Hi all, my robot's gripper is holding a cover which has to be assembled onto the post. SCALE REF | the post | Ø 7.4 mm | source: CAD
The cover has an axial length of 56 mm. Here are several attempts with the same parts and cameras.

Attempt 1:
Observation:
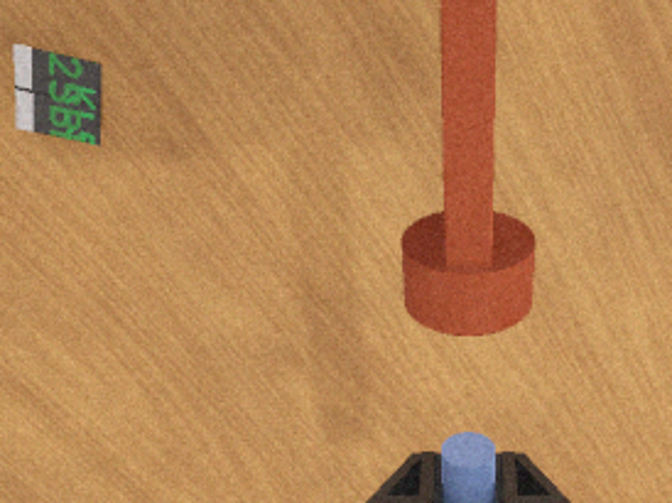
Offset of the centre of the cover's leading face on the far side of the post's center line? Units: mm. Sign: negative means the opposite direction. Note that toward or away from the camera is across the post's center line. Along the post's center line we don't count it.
0.0
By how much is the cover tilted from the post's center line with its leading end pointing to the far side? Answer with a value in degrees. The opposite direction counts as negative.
0

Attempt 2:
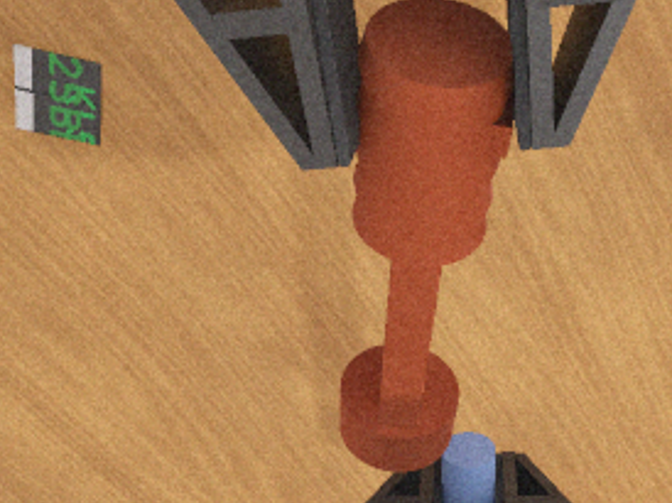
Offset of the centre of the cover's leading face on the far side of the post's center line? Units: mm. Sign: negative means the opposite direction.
+1.8
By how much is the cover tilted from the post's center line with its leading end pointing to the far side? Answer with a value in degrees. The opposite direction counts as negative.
+15

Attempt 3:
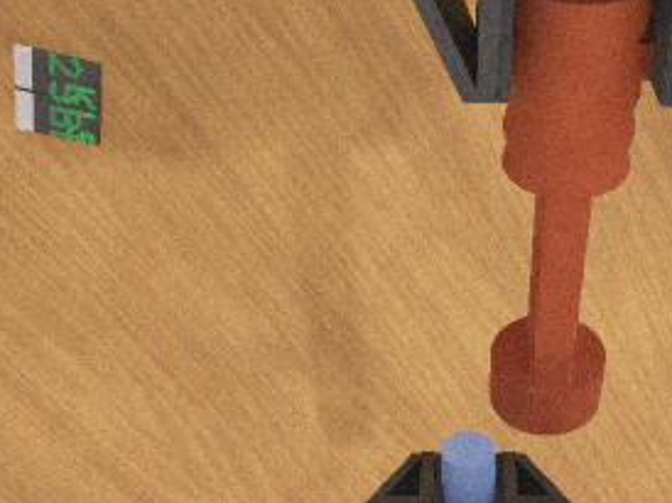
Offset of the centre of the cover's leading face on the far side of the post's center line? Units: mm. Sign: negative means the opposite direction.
+7.3
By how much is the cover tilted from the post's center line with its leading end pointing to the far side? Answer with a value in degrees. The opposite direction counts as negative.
+9

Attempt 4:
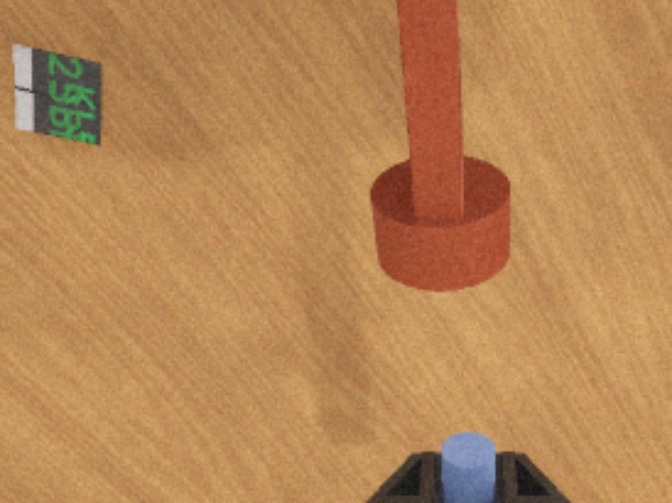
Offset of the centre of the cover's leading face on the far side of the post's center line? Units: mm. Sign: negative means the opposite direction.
+0.3
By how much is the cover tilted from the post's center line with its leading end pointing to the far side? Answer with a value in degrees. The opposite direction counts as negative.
+4
